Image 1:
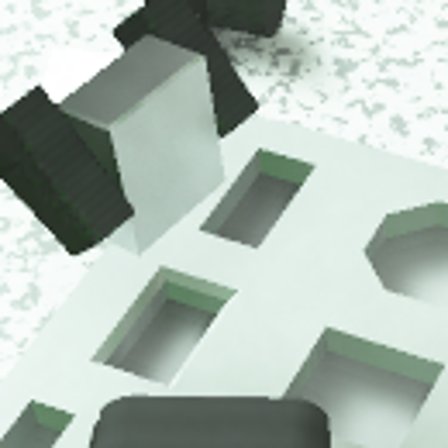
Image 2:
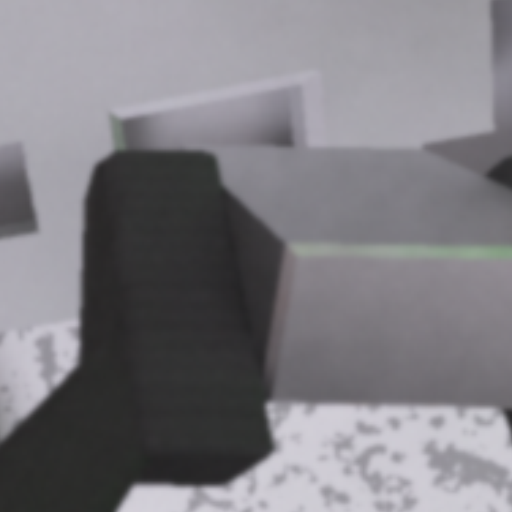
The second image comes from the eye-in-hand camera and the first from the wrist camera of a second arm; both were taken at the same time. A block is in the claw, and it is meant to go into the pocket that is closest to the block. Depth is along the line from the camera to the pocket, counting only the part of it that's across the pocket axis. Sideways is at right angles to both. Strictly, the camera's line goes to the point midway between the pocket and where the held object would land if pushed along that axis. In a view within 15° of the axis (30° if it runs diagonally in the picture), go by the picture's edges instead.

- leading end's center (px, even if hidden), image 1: [156, 208]
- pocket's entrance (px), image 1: [165, 325]
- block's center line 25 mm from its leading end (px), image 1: [133, 99]
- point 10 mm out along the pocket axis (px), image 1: [161, 290]
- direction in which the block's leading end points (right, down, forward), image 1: [0.06, 0.64, 0.77]
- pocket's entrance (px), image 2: [220, 151]
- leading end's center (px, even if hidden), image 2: [288, 204]
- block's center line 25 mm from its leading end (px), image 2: [413, 306]
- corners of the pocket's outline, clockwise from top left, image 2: [123, 120], [307, 85], [315, 182], [137, 215]
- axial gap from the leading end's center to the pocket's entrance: 30 mm
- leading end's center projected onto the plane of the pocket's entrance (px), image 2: [207, 153]
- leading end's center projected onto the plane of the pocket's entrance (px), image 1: [170, 319]
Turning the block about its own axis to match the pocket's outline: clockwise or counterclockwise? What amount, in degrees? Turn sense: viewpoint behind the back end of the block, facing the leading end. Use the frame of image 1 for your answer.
counterclockwise, 12 deg
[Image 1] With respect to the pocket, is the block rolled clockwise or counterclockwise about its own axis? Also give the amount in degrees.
clockwise, 12 deg
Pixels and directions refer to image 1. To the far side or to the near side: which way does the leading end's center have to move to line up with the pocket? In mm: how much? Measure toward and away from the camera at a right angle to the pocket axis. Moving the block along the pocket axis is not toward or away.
near side, 2 mm
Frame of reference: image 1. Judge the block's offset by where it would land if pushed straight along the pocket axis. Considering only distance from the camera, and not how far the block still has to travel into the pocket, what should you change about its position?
Move it closer to the camera
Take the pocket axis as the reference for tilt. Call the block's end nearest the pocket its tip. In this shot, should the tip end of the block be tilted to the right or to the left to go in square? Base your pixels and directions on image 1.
It should be tilted to the left.
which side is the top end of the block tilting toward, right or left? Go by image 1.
left
